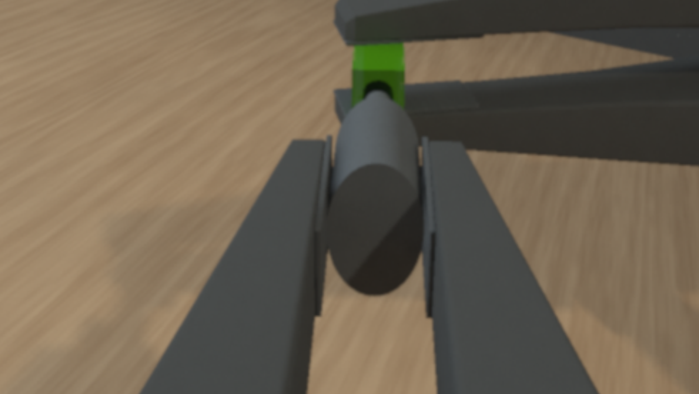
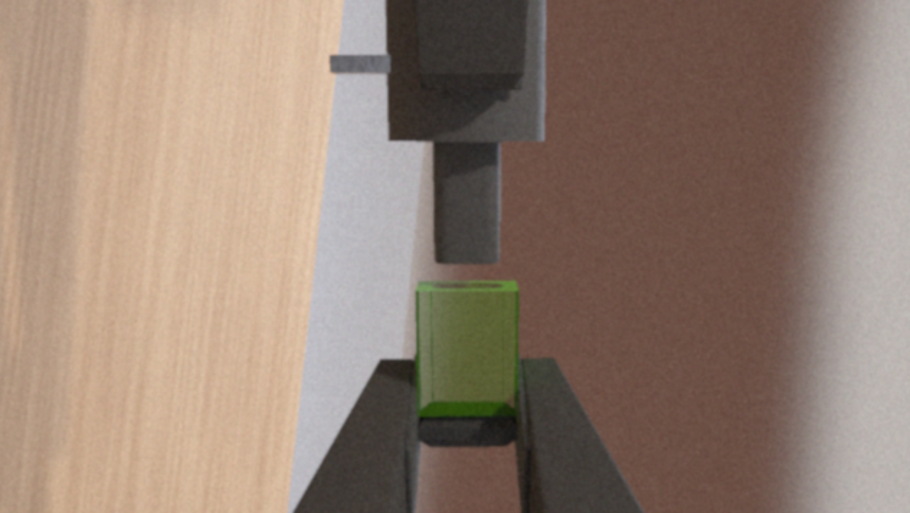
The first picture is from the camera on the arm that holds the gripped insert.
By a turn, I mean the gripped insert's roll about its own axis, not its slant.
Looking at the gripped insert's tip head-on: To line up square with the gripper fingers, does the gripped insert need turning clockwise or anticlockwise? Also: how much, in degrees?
0°
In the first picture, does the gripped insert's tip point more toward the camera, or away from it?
Away
